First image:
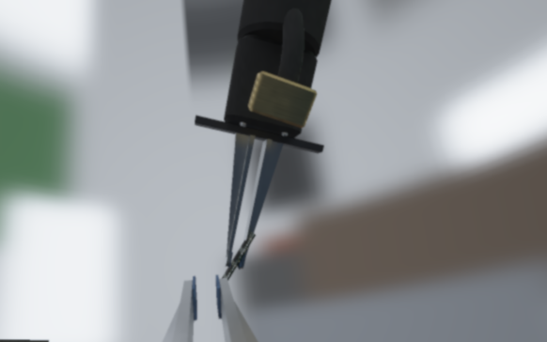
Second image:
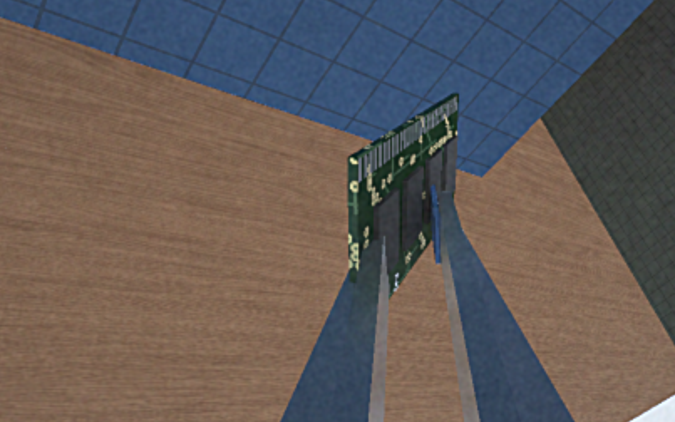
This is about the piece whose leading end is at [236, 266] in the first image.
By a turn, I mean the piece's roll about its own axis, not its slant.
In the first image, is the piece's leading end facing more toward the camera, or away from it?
toward

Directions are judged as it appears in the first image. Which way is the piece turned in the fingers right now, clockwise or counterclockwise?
clockwise
